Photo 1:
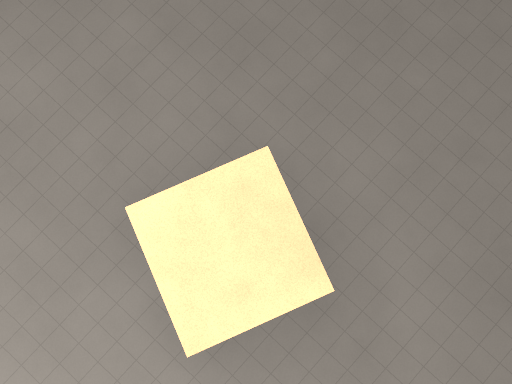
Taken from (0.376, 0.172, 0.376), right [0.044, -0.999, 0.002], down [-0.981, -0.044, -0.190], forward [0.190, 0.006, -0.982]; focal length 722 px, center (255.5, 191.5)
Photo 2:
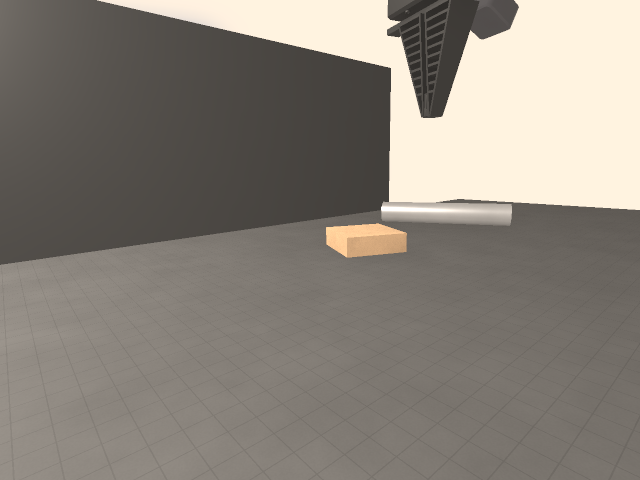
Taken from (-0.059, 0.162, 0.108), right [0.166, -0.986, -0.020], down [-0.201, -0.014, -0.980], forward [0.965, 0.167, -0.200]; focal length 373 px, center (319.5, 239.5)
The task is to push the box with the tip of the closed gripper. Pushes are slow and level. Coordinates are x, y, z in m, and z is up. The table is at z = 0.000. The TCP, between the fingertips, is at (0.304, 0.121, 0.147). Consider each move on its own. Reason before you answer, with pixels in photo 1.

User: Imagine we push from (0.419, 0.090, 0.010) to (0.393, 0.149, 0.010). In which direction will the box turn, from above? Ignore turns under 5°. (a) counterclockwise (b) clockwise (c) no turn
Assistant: Center of mass: (229, 251)
Path: (418, 254) to (301, 300)
Looking along the push, its line passes 0.036 m left of the center of mass.
Pushing on the left turns it clockwise.
Answer: b

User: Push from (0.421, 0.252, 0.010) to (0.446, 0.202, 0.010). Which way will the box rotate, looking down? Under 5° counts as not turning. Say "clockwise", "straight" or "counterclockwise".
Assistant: Center of mass: (229, 251)
Path: (100, 236) to (202, 192)
Looking along the push, its line passes 0.034 m left of the center of mass.
Pushing on the left turns it clockwise.
Answer: clockwise
